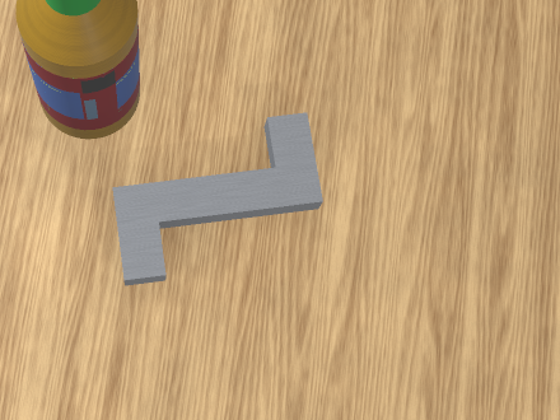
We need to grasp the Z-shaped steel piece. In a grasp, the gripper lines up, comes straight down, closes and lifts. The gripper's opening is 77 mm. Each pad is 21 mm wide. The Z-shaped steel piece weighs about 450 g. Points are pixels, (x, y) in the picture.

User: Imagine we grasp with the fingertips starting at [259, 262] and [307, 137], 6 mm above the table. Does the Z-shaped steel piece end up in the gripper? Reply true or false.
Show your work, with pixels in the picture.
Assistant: Way in: a finger hits the Z-shaped steel piece at [310, 132].
Answer: false
